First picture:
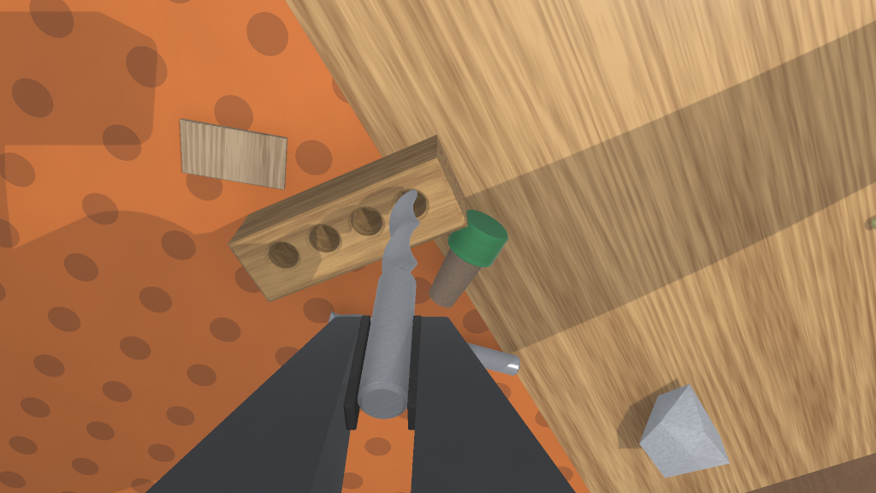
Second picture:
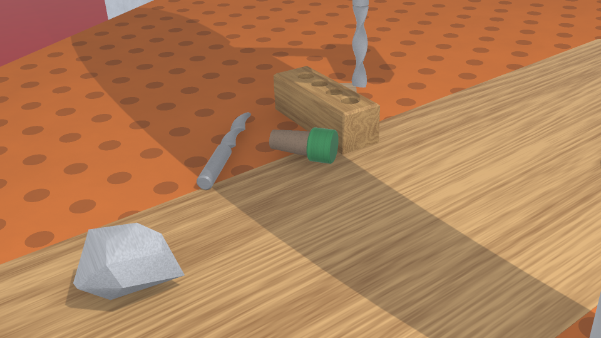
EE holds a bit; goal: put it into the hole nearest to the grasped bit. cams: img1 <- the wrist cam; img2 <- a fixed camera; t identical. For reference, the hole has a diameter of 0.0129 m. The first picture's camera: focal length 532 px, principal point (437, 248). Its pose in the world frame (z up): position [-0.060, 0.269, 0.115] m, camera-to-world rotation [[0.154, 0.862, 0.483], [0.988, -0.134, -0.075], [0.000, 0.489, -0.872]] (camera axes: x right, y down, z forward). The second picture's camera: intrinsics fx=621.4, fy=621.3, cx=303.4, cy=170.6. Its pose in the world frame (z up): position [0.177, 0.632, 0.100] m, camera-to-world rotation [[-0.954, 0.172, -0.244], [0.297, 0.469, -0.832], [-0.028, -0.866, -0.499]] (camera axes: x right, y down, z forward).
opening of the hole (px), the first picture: (410, 205)
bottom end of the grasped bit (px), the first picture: (407, 200)
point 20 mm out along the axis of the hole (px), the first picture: (408, 228)
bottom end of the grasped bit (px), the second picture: (359, 85)
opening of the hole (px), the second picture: (349, 99)
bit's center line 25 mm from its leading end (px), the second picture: (359, 52)
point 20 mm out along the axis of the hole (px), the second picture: (350, 73)
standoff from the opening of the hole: 10.1 mm
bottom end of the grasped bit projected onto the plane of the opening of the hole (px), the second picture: (358, 98)
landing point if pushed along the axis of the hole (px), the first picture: (408, 190)
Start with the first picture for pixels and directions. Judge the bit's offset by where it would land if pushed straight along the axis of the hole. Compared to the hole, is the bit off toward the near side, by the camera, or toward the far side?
Toward the near side, 6.8 mm.
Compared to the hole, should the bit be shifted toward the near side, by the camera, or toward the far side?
Toward the far side, 6.8 mm.
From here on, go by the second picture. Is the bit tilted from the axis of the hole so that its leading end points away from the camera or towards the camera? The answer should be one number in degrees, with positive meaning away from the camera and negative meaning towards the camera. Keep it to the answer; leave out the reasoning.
0
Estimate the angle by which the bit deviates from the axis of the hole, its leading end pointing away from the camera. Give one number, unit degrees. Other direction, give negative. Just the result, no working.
0
